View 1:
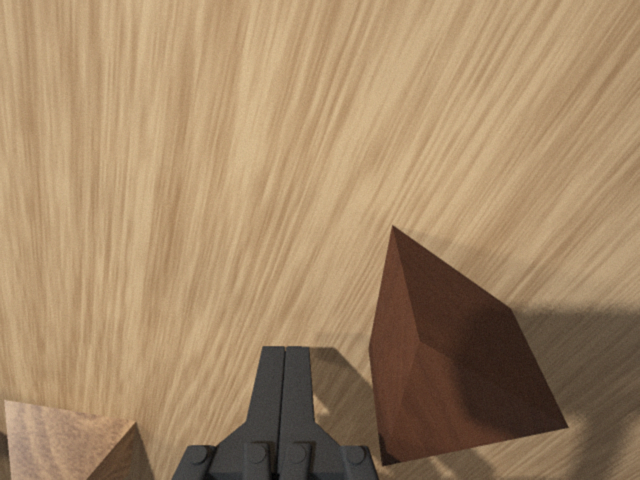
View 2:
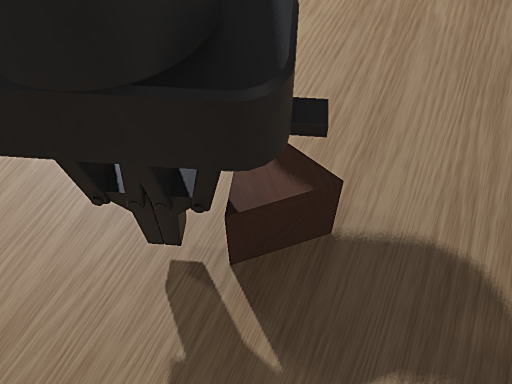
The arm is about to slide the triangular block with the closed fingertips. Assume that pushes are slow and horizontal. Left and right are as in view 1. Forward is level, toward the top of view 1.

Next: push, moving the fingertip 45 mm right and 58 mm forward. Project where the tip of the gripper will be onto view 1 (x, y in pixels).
[451, 218]

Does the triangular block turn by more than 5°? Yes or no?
Yes
